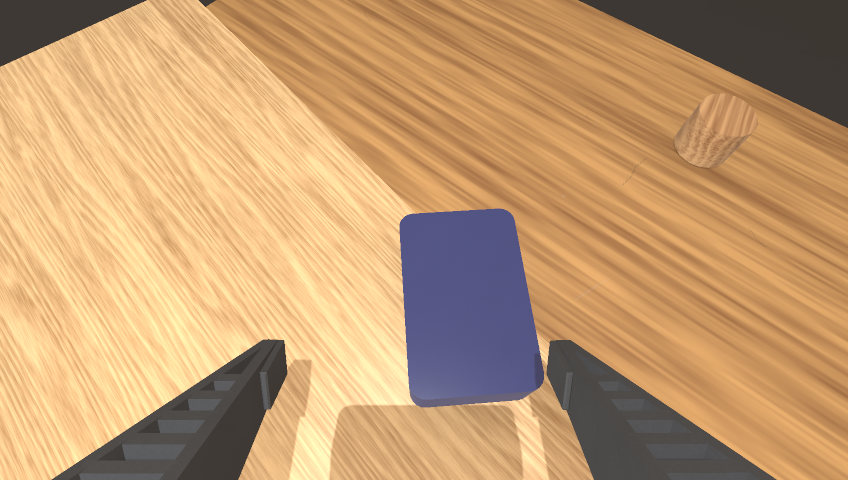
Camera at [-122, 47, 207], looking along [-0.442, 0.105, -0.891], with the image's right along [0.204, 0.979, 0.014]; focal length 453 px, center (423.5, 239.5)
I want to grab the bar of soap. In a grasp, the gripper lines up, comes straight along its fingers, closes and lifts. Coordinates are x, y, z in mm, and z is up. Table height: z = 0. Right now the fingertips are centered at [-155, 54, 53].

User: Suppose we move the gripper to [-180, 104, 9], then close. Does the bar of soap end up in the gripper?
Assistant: No
